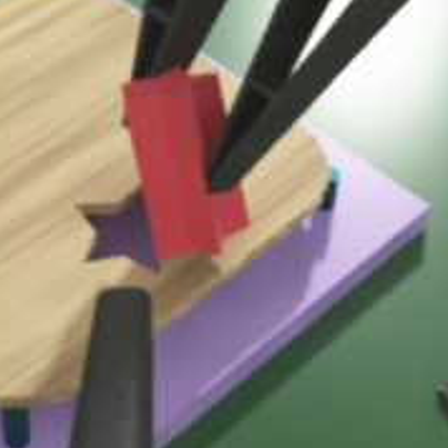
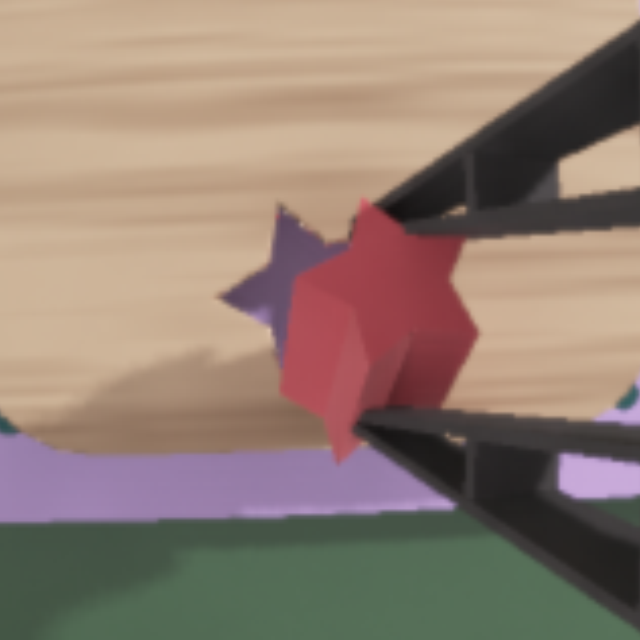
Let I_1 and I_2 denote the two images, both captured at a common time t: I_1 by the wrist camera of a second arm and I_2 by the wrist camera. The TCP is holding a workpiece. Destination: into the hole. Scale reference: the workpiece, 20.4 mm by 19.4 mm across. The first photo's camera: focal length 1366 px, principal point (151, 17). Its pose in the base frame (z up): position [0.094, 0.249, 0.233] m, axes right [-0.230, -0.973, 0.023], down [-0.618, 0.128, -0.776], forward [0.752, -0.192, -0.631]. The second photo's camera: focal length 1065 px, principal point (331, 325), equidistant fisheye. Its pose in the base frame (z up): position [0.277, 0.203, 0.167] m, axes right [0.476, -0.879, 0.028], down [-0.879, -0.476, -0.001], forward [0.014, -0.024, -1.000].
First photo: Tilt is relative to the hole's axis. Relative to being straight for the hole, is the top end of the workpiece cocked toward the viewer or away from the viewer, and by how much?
Away from the viewer, 22°
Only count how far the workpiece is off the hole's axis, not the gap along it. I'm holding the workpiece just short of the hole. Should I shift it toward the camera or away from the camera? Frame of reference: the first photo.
I should shift it away from the camera.
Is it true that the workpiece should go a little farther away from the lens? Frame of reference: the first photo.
Yes
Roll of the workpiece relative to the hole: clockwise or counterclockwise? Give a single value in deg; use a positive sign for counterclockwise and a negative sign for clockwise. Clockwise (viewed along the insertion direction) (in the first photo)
-2
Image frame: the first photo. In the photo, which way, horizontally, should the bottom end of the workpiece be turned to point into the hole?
Left
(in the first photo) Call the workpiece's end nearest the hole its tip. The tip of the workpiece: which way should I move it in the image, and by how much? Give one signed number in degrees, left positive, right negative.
14°
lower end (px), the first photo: (198, 237)
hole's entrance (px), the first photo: (131, 228)
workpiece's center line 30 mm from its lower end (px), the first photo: (168, 101)
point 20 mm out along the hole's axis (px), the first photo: (132, 159)
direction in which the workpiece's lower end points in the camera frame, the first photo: [0.21, 0.93, 0.29]
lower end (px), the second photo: (358, 394)
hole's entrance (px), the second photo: (311, 294)
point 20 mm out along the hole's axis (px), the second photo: (313, 289)
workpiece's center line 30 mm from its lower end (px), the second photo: (391, 293)
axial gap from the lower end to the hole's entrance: 4.3 mm
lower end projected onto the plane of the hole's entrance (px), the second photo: (356, 392)
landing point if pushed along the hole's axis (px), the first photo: (197, 251)
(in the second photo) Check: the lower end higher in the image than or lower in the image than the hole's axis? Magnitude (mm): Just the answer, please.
lower, 13.6 mm
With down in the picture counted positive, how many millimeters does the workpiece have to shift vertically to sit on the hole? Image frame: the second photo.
-13.6 mm
